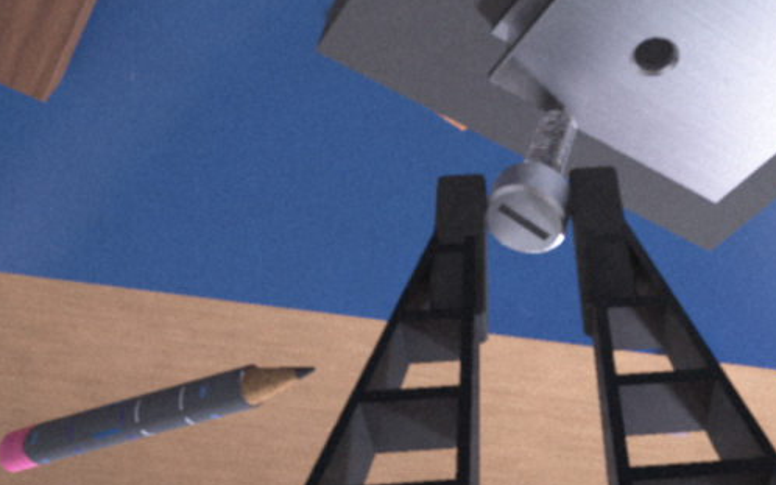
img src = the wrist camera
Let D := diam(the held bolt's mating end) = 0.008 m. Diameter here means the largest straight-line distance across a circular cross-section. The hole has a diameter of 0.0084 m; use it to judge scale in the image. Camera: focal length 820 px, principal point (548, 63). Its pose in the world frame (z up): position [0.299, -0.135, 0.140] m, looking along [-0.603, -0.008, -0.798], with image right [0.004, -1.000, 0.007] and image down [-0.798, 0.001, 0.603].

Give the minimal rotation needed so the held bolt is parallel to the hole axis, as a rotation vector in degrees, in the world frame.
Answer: [12, -8, 0]
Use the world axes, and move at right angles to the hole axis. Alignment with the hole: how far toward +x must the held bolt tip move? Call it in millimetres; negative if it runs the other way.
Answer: +17
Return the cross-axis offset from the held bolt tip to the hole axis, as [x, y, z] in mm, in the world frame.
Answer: [17.1, -19.0, 0.0]
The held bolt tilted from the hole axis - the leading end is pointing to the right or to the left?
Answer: Right
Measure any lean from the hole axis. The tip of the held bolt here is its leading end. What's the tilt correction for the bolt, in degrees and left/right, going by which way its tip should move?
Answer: 11° left
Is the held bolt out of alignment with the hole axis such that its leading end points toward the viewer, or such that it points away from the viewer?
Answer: Away
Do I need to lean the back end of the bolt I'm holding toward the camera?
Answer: No.
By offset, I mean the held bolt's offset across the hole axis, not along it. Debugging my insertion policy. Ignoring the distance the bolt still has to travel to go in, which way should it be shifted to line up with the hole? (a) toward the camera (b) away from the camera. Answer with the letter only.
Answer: a
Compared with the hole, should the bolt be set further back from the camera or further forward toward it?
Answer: Further forward
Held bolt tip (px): (558, 125)
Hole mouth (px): (654, 57)
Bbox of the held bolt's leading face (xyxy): [540, 109, 576, 140]
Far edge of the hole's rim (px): (655, 73)
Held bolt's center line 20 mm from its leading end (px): (538, 181)
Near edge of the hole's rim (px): (653, 40)
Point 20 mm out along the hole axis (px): (666, 123)
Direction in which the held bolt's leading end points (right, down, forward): [0.20, -0.47, 0.86]
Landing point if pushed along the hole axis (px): (558, 121)
